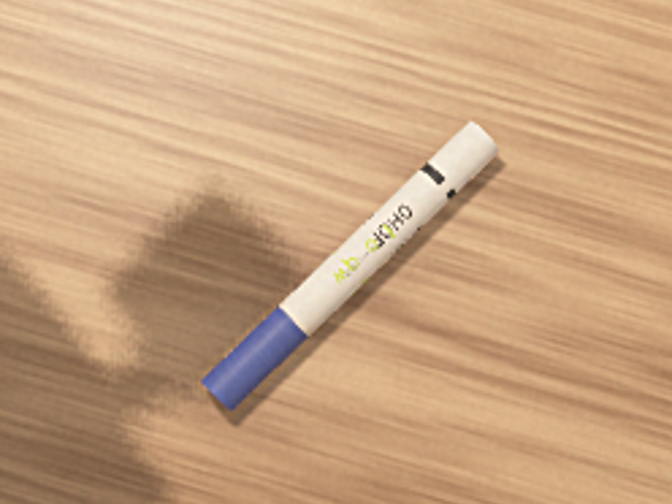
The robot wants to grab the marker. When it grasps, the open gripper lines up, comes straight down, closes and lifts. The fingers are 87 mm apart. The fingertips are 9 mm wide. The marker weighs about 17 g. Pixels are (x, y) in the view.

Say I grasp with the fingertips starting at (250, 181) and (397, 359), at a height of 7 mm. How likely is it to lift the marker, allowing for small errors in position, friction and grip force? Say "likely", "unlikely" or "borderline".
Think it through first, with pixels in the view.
Way in: clear.
The fingers overlap it by 9 mm from their tips.
Width at the pads: 15 mm
Once gripped, the pads press on it head-on.
Weight: about 17 g
Center of mass: (350, 266), 9 mm horizontally from the middle of where it's gripped
The pads can hold that.
Answer: likely
